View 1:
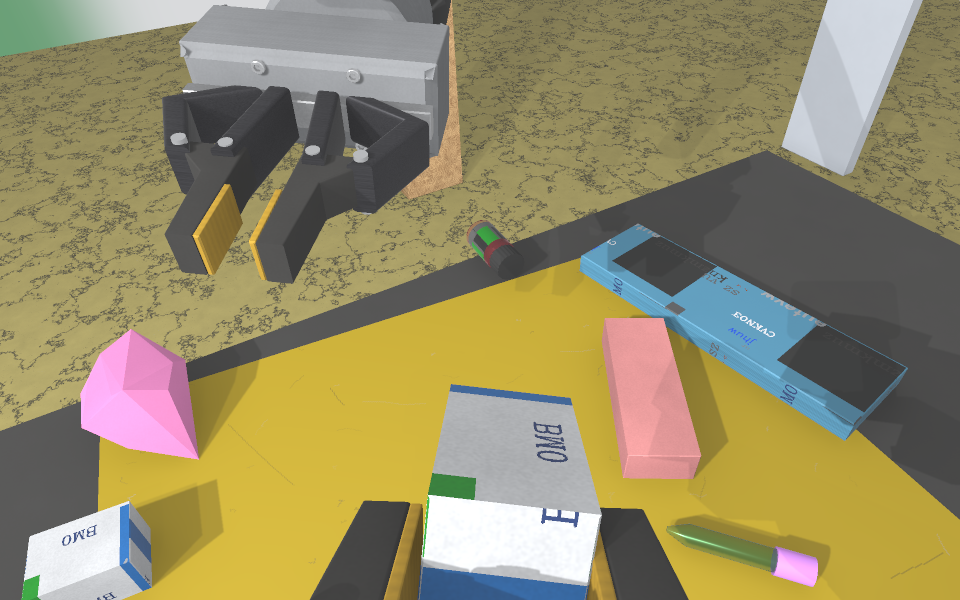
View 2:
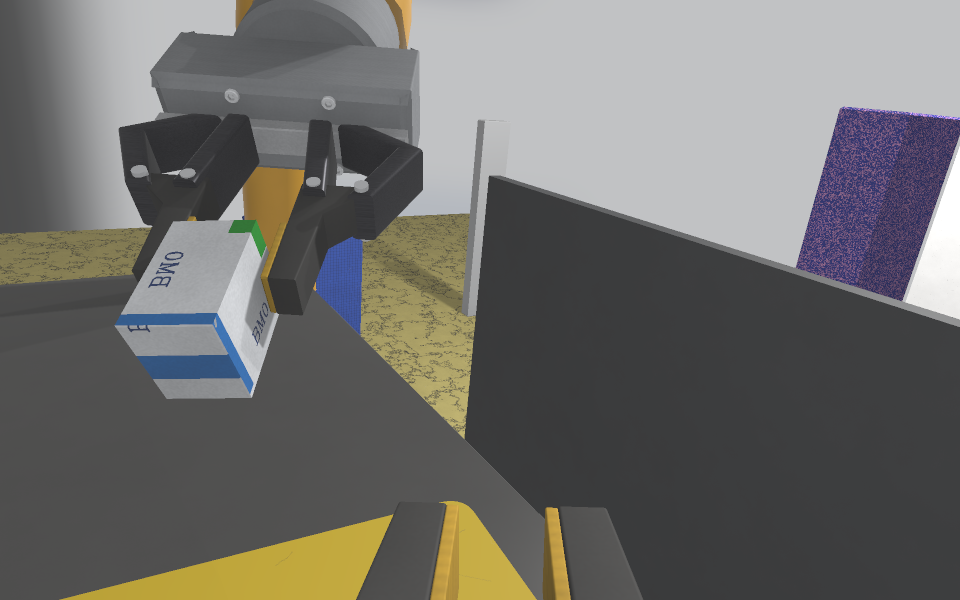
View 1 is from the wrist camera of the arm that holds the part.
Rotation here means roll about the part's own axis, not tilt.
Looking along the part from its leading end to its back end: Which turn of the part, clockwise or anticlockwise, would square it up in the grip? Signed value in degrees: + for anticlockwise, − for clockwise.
-6
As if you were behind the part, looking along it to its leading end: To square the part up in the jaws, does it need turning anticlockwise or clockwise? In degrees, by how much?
6° anticlockwise
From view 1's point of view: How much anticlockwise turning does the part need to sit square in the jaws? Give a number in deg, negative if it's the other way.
6
